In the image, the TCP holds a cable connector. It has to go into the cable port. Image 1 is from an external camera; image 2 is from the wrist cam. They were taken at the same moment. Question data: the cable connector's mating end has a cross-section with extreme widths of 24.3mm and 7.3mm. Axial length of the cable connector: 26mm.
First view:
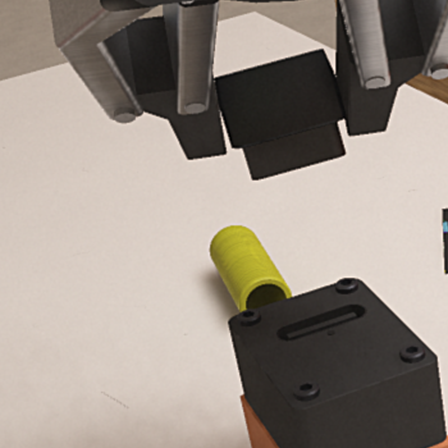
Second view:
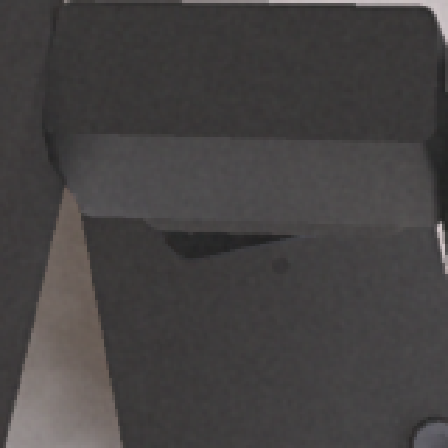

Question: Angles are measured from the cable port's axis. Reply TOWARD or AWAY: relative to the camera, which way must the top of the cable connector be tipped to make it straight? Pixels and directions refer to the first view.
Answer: TOWARD
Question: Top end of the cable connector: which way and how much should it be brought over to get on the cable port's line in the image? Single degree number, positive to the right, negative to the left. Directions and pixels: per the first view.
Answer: 6°
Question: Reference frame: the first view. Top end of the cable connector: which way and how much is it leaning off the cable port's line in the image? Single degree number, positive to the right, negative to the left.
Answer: -6°
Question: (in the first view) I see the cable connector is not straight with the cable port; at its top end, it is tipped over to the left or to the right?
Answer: It is tipped to the left.
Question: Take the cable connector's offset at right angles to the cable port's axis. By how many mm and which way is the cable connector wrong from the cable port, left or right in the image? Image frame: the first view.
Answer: 1.3 mm right
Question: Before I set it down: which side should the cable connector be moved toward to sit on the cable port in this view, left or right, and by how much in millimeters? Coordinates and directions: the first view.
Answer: Left, 1.3 millimeters
